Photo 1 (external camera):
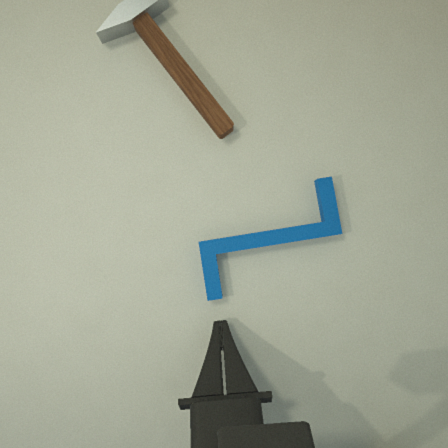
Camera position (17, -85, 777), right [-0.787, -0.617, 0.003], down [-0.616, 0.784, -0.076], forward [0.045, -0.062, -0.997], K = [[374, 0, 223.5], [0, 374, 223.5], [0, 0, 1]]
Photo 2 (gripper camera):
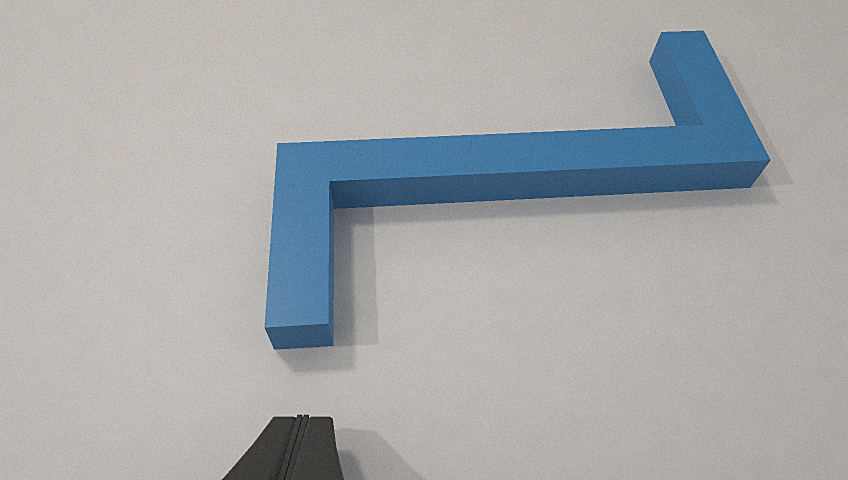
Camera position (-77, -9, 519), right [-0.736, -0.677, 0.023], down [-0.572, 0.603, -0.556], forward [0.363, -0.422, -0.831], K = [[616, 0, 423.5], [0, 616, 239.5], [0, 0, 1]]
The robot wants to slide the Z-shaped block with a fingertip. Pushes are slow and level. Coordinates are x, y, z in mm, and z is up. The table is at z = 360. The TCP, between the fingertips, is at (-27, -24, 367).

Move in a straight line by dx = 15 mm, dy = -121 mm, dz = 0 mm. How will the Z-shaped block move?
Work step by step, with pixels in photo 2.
The push goes from (304, 429) to (548, 136).
In photo 2, it goes mostly up.
The center of mass is at (521, 166).
The push's line passes through the center of mass.
Pushing up, through the center of mass, slides it with almost no turn.
Answer: It slides along with almost no turn.
